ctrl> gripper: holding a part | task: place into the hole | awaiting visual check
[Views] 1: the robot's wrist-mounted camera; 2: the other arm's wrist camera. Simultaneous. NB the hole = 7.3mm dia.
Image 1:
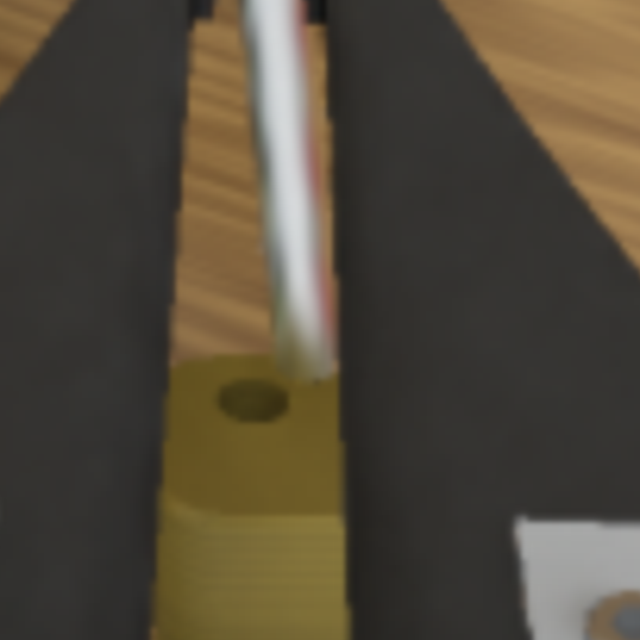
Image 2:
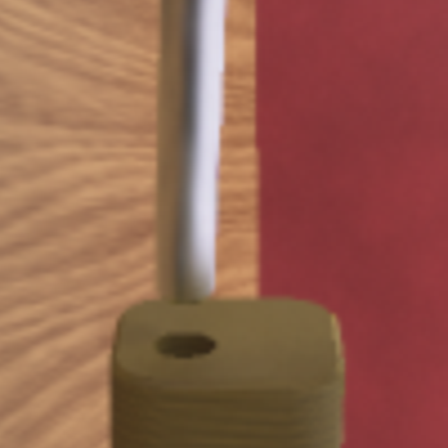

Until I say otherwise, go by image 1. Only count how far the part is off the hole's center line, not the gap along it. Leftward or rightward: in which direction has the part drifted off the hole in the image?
Rightward
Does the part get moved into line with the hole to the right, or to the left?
left
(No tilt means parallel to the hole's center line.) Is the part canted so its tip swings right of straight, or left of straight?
Right
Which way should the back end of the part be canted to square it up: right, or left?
It should be canted right.
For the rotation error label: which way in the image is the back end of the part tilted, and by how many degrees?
Left, 6°
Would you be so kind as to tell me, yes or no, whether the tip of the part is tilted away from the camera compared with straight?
Yes
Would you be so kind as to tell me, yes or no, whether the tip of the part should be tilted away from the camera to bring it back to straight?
No
